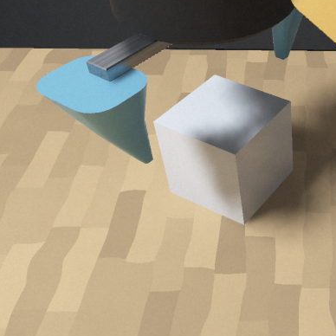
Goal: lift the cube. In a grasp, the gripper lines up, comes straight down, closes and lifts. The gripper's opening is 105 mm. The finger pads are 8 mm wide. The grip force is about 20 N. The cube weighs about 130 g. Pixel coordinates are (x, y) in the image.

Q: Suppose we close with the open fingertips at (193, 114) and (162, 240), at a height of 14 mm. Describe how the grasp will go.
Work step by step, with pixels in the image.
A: Way in: clear.
The fingers overlap it by 38 mm from their tips.
They meet a corner or a slope.
That's too steep for friction to hold.
Answer: It slips out as the fingers close.
